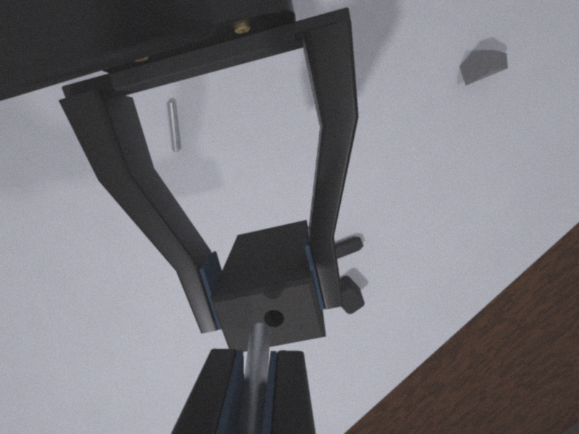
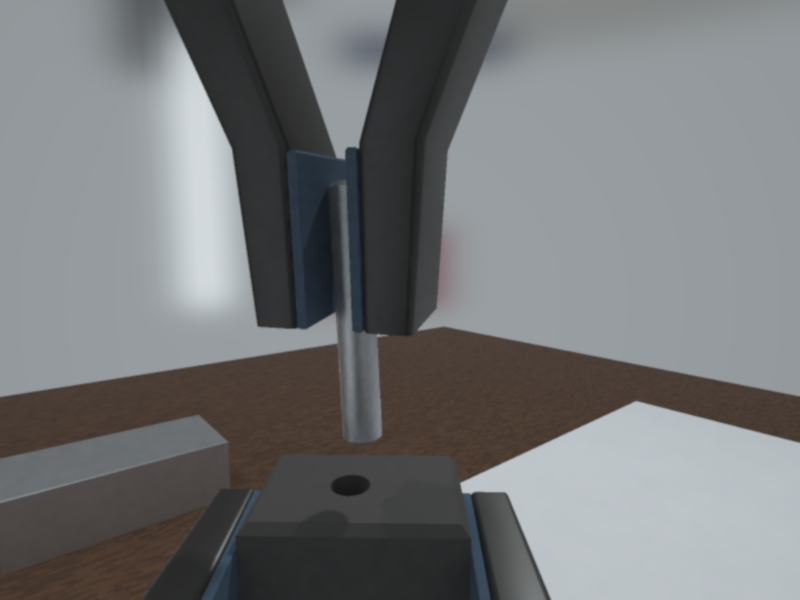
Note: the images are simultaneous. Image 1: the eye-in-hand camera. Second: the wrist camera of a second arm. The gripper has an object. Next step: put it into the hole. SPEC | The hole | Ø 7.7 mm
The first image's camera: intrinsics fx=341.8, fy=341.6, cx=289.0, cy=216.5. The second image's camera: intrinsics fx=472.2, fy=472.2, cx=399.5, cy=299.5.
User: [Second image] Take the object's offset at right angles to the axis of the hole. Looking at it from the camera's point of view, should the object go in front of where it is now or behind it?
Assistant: behind
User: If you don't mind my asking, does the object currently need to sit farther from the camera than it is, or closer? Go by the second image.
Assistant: farther
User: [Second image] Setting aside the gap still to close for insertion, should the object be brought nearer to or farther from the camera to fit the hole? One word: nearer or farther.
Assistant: farther
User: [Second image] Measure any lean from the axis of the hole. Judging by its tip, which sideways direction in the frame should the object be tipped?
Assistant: Left
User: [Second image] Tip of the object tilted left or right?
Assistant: Right
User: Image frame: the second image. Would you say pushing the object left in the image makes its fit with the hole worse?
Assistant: No
